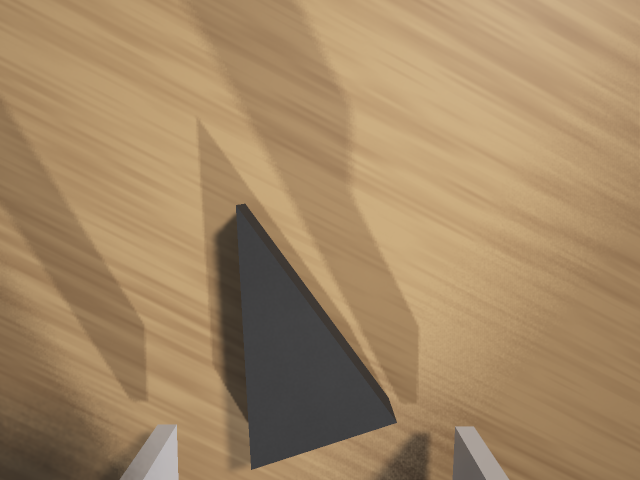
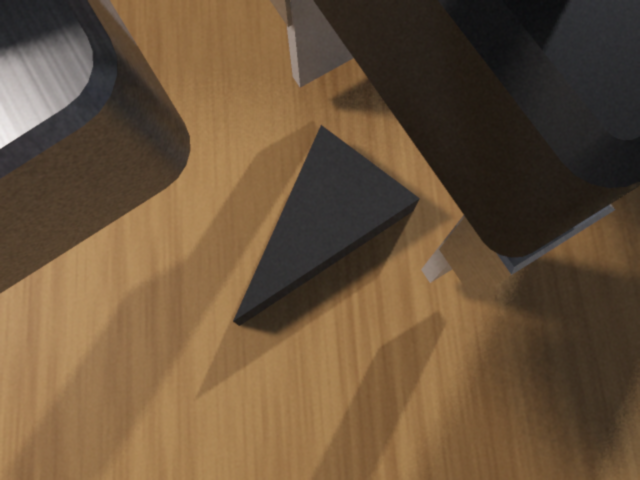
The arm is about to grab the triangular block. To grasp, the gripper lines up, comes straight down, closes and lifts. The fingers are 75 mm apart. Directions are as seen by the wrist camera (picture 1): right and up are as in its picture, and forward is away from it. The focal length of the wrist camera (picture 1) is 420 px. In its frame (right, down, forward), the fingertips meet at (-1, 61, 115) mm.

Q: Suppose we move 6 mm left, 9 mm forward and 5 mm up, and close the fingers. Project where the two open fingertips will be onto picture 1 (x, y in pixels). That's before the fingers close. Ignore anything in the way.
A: (170, 429) and (423, 431)

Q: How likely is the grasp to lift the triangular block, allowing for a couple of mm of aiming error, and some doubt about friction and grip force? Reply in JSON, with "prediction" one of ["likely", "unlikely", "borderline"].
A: {"prediction": "borderline"}

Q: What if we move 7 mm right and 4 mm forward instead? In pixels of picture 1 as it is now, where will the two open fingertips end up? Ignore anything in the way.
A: (207, 456) and (472, 457)
